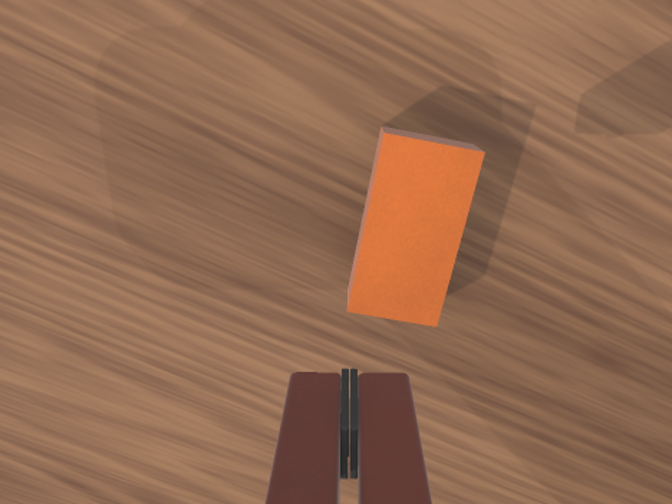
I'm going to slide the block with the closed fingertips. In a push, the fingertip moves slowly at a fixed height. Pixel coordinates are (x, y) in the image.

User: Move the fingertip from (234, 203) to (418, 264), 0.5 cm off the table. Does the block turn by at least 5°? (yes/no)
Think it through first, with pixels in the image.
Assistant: In the image, it goes mostly right.
The center of mass is at (409, 228).
The push's line passes below the center of mass.
Pushing right, below the center of mass, turns it counterclockwise.
Answer: yes
